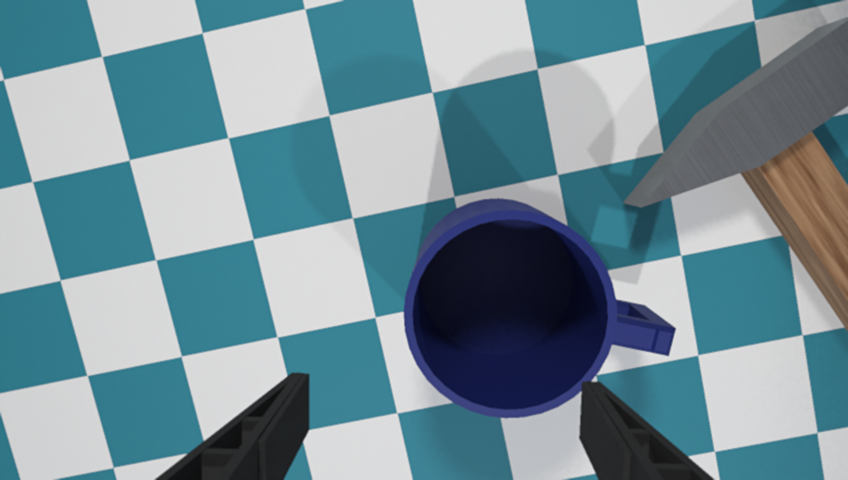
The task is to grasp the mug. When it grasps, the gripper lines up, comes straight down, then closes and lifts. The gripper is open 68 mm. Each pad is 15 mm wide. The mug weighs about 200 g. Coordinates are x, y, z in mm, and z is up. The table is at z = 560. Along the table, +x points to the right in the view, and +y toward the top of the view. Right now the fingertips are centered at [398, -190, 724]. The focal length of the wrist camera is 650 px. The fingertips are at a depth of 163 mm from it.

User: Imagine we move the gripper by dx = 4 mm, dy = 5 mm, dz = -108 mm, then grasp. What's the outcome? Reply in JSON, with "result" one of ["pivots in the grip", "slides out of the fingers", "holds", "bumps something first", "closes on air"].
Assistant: {"result": "holds"}
